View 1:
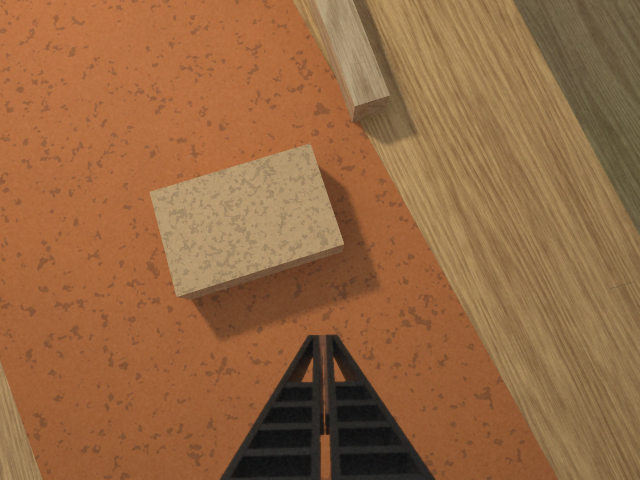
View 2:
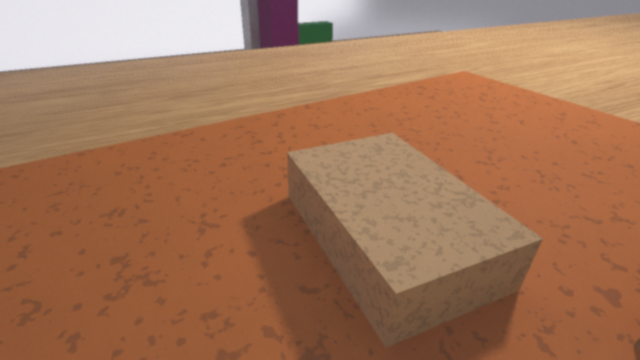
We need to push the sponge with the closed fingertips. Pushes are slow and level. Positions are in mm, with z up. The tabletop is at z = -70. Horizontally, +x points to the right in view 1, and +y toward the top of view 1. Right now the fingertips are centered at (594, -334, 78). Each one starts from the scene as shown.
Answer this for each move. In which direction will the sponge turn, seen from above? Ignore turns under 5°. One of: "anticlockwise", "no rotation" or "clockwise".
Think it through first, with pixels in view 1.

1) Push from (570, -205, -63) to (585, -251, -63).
Center of mass: (249, 223)
Path: (283, 121) to (307, 192)
Looking along the push, its line passes 38 mm left of the center of mass.
Pushing on the left turns it clockwise.
Answer: clockwise

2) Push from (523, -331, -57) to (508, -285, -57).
Center of mass: (249, 223)
Path: (195, 328) to (174, 246)
Looking along the push, its line passes 45 mm left of the center of mass.
Pushing on the left turns it clockwise.
Answer: clockwise

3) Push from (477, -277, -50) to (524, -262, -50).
Center of mass: (249, 223)
Path: (116, 231) to (200, 205)
Looking along the push, its line passes 17 mm left of the center of mass.
Pushing on the left turns it clockwise.
Answer: clockwise

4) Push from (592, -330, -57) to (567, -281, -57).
Center of mass: (249, 223)
Path: (318, 326) to (276, 240)
Looking along the push, its line passes 9 mm right of the center of mass.
Pushing on the right turns it counterclockwise.
Answer: anticlockwise

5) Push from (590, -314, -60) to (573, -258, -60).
Center of mass: (249, 223)
Path: (316, 297) to (286, 204)
Looking along the push, its line passes 24 mm right of the center of mass.
Pushing on the right turns it counterclockwise.
Answer: anticlockwise
